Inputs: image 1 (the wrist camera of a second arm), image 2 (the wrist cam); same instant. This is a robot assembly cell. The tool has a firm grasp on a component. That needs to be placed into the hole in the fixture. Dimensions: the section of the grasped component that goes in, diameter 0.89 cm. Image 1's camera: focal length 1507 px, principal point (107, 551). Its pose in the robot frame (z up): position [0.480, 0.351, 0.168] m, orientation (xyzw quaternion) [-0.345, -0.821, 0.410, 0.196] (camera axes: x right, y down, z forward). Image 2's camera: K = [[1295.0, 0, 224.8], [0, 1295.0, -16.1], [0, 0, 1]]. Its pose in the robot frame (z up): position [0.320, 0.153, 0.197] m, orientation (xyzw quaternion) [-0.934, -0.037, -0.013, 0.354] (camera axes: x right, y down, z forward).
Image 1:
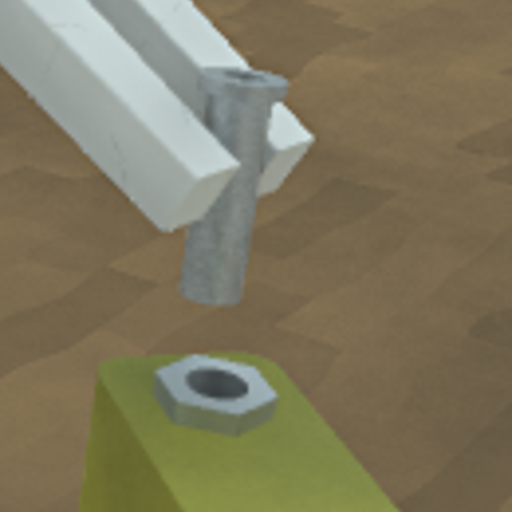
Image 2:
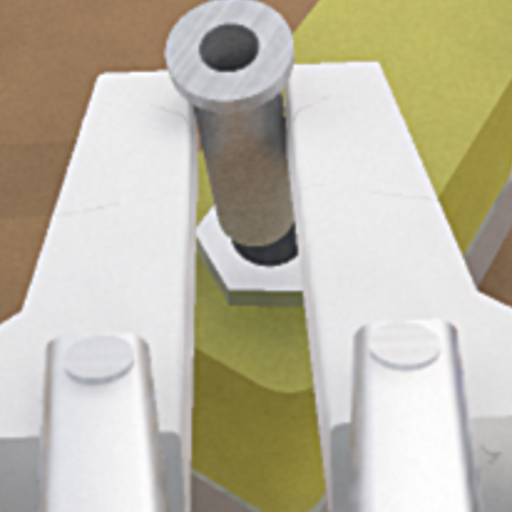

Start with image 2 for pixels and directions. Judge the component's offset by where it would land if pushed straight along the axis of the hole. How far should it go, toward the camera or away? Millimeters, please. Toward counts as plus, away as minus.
-5 mm
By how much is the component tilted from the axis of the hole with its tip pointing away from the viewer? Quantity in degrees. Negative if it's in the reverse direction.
4
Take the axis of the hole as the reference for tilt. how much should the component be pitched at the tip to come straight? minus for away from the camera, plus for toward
+4°
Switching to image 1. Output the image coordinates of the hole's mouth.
(216, 383)
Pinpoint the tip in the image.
(209, 294)
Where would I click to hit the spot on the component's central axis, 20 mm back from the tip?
(231, 154)
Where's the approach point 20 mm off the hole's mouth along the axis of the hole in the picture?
(240, 255)
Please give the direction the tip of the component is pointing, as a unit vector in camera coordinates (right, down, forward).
[-0.12, 0.88, 0.47]
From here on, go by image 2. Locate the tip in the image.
(256, 210)
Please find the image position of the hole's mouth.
(268, 233)
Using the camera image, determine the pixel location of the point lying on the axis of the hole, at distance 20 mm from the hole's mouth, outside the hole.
(268, 131)
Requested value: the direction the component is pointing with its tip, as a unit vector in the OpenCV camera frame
[0.10, 0.64, 0.76]
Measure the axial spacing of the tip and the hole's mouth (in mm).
12
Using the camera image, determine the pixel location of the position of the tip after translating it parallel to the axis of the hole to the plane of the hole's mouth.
(257, 267)
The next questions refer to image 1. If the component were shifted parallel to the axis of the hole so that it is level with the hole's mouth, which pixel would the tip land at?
(196, 368)
